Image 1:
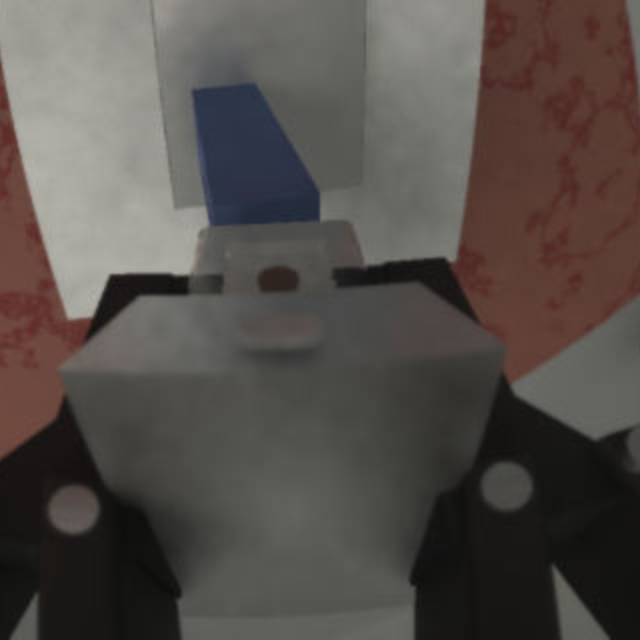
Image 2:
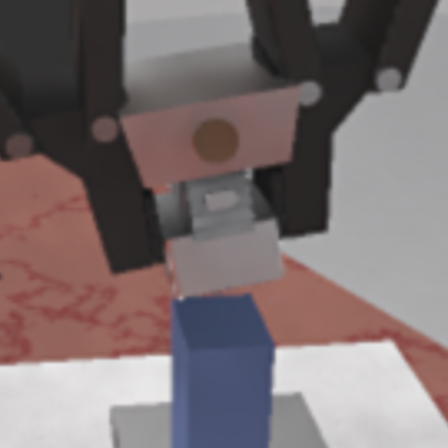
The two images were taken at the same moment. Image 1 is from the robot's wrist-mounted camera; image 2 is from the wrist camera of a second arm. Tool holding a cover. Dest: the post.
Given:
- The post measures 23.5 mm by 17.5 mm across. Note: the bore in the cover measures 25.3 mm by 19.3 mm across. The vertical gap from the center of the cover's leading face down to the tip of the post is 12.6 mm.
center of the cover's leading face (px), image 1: (279, 302)
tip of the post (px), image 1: (270, 259)
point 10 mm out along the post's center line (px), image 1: (282, 295)
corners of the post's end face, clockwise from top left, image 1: (213, 206), (320, 193), (319, 303), (226, 318)
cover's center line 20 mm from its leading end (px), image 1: (284, 399)
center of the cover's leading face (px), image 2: (218, 263)
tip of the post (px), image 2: (221, 320)
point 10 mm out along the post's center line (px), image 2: (223, 276)
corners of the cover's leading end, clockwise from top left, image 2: (157, 250), (255, 230), (285, 278), (175, 301)
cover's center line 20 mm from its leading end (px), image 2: (203, 170)
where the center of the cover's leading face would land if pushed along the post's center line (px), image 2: (215, 318)
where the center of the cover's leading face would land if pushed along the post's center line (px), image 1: (264, 256)

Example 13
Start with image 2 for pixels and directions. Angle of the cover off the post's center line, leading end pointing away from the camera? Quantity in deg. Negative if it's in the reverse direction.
-1

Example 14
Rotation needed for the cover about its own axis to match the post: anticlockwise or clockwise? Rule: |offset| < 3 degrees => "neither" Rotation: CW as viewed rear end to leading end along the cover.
neither

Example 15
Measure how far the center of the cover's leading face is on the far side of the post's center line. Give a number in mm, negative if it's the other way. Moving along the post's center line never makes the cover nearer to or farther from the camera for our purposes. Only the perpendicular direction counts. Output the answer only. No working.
0.7

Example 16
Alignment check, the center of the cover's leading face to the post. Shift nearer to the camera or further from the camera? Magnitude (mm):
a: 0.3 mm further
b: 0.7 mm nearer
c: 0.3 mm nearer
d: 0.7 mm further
b

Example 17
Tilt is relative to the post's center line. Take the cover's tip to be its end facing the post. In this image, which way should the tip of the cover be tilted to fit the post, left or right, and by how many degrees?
Left, 10 degrees

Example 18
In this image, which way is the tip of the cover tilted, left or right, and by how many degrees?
Right, 10 degrees
